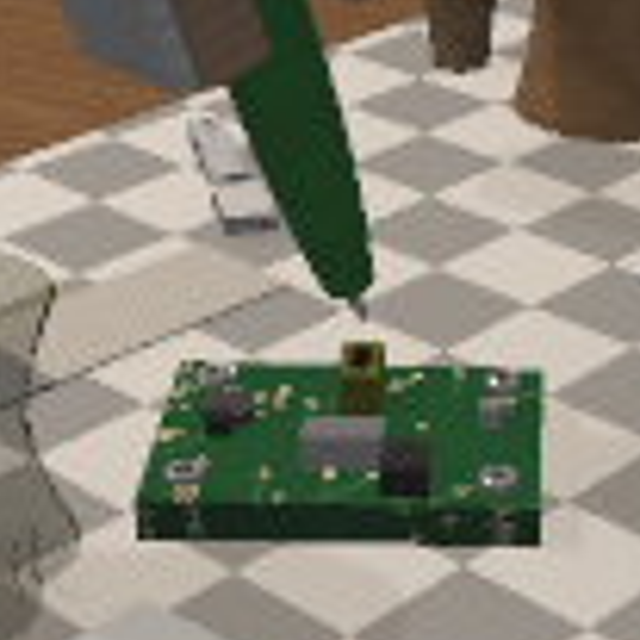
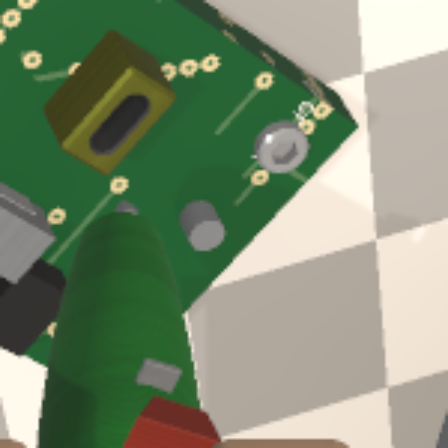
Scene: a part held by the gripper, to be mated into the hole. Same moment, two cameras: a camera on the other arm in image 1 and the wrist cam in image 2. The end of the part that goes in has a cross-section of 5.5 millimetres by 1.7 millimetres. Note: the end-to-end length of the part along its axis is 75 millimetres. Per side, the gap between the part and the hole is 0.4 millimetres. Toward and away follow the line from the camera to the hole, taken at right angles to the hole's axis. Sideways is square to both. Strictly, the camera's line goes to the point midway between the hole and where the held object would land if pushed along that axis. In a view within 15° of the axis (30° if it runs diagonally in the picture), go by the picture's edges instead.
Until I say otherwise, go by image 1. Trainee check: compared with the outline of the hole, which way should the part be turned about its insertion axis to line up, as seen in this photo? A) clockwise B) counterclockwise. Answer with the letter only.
A

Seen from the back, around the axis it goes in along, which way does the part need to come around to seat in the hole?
Clockwise

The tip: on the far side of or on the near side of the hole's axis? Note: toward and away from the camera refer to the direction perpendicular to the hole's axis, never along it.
Near side

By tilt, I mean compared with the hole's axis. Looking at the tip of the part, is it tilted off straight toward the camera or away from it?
Away

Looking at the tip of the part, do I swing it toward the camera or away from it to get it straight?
Toward

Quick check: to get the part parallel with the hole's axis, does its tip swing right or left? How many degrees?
Left, 15°
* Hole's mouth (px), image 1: (361, 357)
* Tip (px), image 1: (360, 316)
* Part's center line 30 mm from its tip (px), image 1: (293, 122)
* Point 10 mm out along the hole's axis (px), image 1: (359, 290)
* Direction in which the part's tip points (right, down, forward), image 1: [0.23, 0.77, 0.59]
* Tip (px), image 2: (119, 213)
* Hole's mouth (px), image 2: (119, 124)
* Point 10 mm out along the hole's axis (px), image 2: (153, 190)
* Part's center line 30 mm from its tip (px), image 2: (119, 432)
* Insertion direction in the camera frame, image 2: [-0.28, -0.66, 0.70]
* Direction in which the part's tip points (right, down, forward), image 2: [0.00, -0.65, 0.76]
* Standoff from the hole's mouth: 8.2 mm
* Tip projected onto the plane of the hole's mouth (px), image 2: (93, 159)
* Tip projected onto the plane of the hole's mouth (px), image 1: (361, 371)
